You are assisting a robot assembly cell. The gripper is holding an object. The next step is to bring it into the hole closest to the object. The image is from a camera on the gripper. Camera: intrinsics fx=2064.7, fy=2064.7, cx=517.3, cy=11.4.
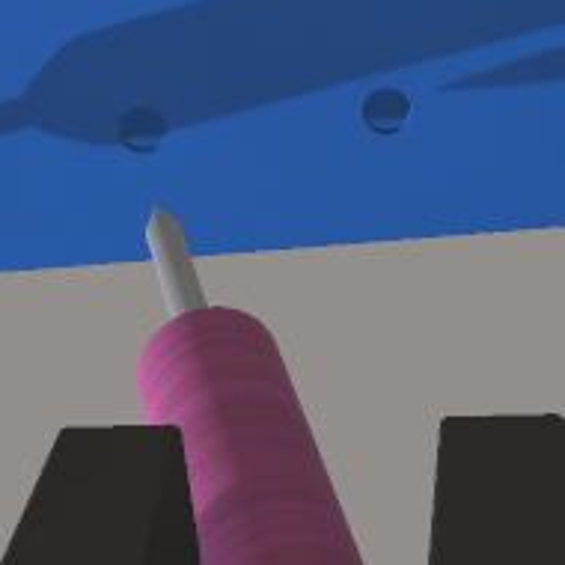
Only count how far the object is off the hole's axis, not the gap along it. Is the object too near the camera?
No
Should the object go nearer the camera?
Yes
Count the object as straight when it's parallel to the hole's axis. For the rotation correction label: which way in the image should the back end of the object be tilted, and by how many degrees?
Left, 12°
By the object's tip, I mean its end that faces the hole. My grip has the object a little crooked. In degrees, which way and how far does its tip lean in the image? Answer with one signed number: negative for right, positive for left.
12°
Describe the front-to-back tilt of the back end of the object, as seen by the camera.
Leaning away from the camera
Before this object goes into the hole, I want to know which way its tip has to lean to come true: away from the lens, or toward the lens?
Away from the lens
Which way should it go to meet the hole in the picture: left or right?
Left
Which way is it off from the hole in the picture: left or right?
Right
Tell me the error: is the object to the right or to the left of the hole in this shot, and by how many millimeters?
To the right, 2.6 millimeters
